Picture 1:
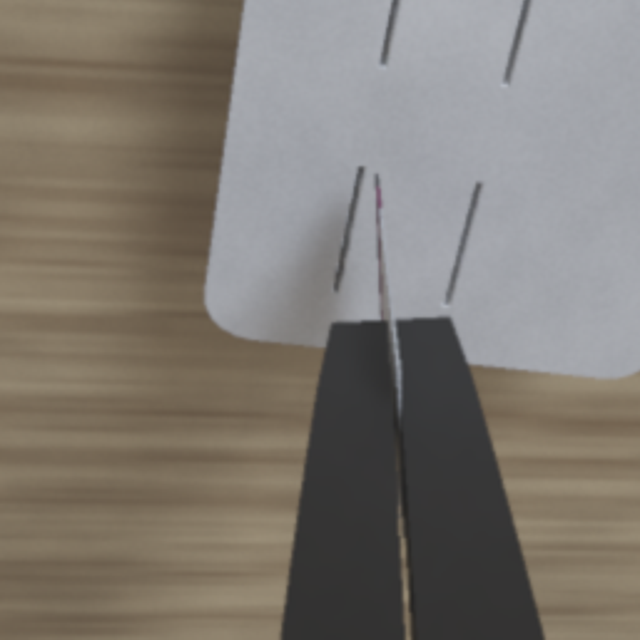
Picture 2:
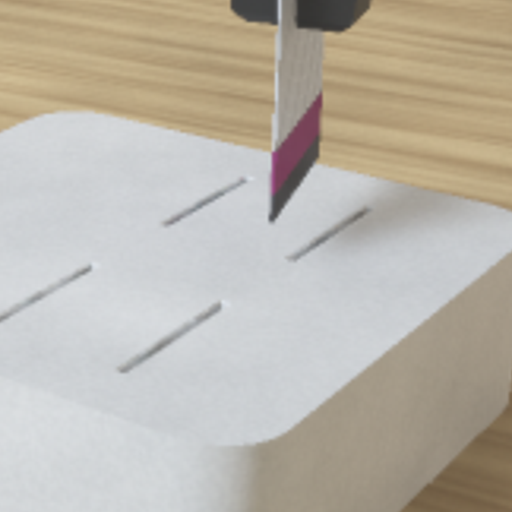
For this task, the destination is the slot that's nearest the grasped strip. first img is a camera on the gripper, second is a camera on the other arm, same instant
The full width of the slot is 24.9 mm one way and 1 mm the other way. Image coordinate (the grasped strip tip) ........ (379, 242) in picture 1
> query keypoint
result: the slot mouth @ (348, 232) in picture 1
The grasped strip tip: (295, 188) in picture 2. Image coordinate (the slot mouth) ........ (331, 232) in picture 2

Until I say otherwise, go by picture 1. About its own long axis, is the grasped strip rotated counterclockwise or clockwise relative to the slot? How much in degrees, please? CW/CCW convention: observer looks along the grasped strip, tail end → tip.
counterclockwise, 12°
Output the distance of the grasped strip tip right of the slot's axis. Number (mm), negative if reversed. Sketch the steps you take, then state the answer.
Tip at (379, 242), slot at (348, 232)
Gap along the axis ≈ 6.3 mm
Pushed straight in, it lands at (378, 218)
Its miss has a component of 30.3 px right
Scale that way ≈ 6.24 px/mm
Offset = 30.3 / 6.24 = 4.9 mm
Answer: 4.9
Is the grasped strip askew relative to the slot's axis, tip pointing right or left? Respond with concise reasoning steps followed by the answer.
Tip at (379, 242)
30 mm back along its center line: (392, 374)
If it were straight, that would be at (385, 385)
The difference has a component of 7.1 px right
At about 7.87 px/mm, that's 7.1 / 7.87 = 0.9 mm
Its tail end leans asin(0.9 / 30) = 2° that way, so its tip points left
Answer: left
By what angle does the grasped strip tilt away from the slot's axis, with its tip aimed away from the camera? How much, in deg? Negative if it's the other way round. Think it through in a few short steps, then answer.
If it were straight, the grasped strip would be seen about 37° from end-on
It's seen about 33° from end-on
Its tail end leans 37 - 33 = 4° closer to the camera, so its tip points farther from the camera
Answer: 4
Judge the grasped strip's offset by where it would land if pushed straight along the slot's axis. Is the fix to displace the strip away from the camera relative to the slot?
Yes
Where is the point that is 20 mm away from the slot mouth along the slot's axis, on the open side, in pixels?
(348, 315)
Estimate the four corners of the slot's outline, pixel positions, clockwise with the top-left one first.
(358, 167), (364, 168), (338, 292), (332, 292)
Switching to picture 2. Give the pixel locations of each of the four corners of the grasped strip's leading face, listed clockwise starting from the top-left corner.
(314, 157), (318, 158), (274, 221), (270, 221)
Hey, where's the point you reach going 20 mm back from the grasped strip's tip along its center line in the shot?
(301, 48)
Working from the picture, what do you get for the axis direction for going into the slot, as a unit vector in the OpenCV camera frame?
[0.00, 0.94, 0.33]
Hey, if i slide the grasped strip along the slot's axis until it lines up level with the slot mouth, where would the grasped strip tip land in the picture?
(291, 231)
